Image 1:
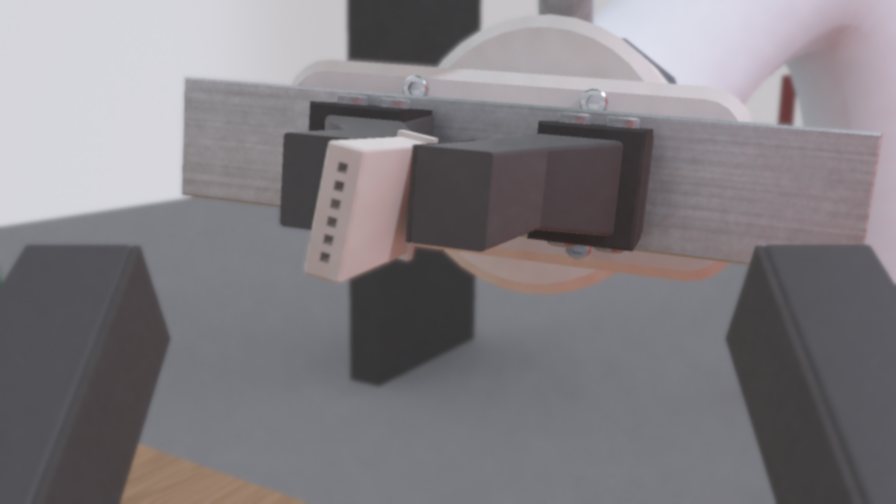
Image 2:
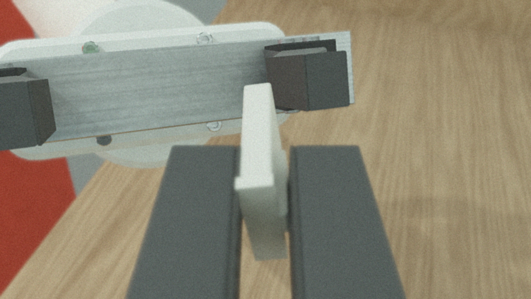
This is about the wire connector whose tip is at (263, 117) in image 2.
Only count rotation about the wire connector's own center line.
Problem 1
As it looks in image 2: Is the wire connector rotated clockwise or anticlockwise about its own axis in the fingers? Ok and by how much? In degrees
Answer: anticlockwise, 8°
